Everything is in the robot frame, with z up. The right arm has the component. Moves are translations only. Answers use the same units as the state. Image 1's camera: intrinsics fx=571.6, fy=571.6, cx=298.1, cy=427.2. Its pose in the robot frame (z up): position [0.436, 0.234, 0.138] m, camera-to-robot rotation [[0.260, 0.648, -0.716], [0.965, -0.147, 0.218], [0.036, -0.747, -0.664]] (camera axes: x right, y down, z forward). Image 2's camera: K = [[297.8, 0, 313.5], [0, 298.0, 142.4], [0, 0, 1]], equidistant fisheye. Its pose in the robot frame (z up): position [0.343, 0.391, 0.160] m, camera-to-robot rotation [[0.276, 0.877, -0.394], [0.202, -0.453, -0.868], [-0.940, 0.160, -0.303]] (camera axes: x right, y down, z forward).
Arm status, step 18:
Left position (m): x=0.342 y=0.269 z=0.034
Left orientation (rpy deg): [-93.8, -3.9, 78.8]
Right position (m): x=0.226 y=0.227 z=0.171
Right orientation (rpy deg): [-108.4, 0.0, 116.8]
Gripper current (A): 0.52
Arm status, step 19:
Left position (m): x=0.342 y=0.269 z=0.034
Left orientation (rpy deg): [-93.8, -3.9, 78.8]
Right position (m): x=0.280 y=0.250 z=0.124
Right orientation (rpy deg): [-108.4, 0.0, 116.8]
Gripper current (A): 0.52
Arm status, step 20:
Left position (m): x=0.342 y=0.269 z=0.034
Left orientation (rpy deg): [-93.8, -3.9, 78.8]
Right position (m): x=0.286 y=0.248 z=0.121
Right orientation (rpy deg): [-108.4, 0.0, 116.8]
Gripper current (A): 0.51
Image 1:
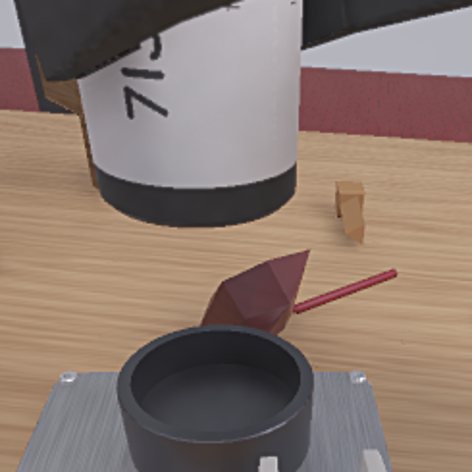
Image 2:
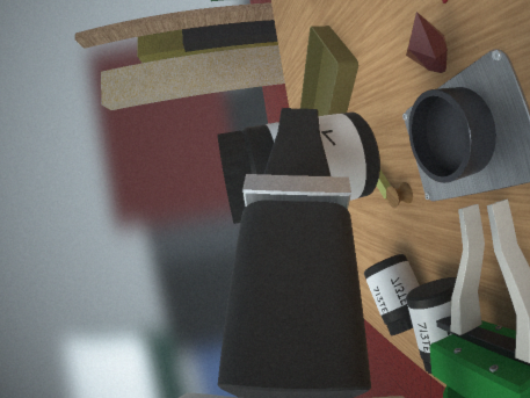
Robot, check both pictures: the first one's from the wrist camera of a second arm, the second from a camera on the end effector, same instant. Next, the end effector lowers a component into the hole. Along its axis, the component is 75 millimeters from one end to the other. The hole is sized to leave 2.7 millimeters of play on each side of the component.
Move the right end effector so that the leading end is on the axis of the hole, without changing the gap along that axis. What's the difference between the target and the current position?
x=-0.001 y=0.001 z=0.000

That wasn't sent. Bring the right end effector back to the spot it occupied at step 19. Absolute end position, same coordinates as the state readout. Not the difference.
x=0.280 y=0.250 z=0.124
